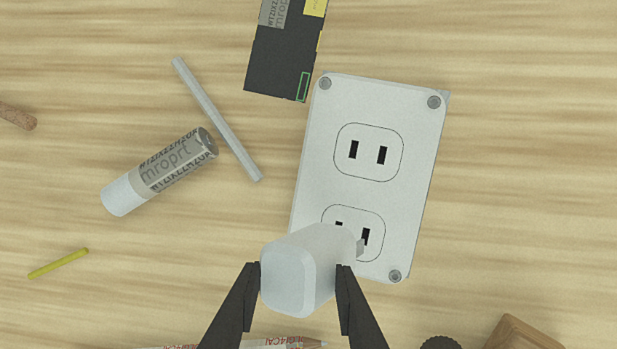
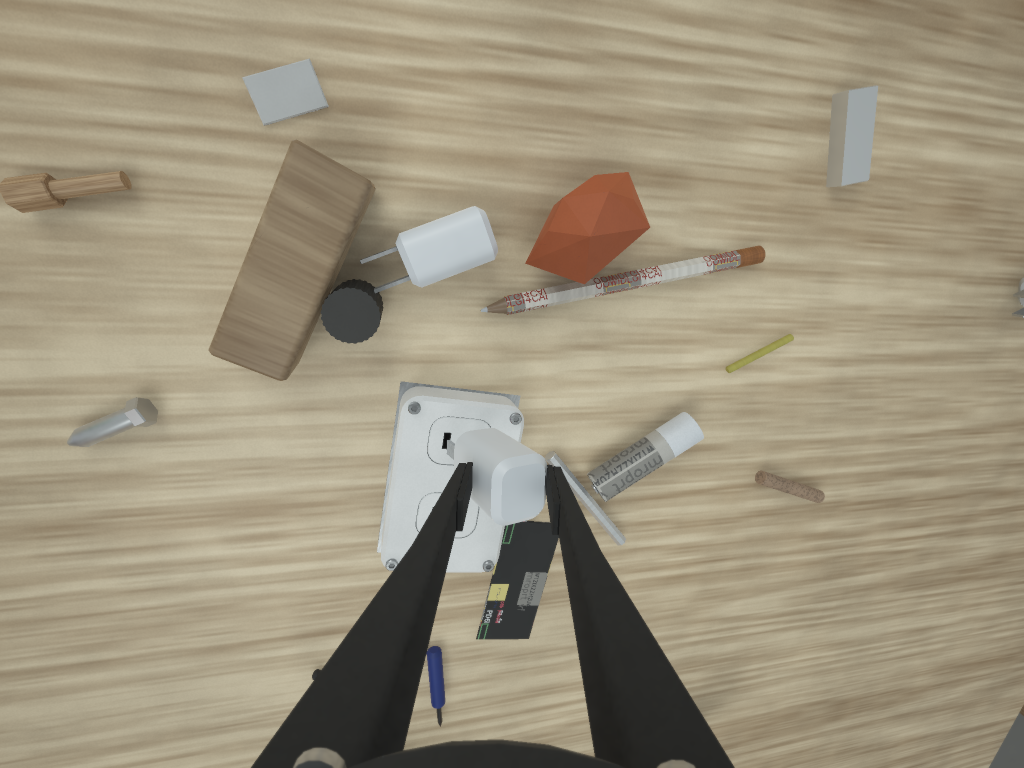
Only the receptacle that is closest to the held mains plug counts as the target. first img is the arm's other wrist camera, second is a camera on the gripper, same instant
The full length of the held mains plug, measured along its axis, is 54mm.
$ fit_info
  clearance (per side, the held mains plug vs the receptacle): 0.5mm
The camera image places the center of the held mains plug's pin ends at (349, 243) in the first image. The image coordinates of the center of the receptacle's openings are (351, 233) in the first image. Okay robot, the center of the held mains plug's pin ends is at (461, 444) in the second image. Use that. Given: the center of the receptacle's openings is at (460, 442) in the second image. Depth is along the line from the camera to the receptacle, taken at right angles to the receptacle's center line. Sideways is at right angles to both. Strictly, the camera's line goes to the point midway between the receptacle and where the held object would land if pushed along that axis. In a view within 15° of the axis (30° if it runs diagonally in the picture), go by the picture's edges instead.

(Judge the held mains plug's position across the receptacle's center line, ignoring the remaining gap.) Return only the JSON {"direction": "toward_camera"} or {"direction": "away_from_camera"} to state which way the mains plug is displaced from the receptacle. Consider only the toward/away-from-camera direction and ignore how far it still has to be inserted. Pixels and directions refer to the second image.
{"direction": "toward_camera"}
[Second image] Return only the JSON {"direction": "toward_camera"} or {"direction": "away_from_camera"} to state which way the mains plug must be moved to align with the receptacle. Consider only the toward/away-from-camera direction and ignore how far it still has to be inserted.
{"direction": "away_from_camera"}
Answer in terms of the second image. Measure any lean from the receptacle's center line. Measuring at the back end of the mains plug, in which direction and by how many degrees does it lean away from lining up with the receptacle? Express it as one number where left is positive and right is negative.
-15.1°
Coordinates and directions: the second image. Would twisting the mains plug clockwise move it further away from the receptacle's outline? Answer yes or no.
No
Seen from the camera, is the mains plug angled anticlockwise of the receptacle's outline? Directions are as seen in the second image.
Yes
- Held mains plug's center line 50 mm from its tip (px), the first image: (289, 278)
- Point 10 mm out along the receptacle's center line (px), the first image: (347, 238)
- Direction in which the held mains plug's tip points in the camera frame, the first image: [0.50, -0.12, 0.86]
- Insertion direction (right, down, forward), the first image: [0.25, -0.12, 0.96]
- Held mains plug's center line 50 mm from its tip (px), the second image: (517, 487)
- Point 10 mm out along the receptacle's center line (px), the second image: (463, 449)
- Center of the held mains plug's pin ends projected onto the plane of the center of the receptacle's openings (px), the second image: (458, 437)
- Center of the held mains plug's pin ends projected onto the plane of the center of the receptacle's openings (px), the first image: (352, 238)
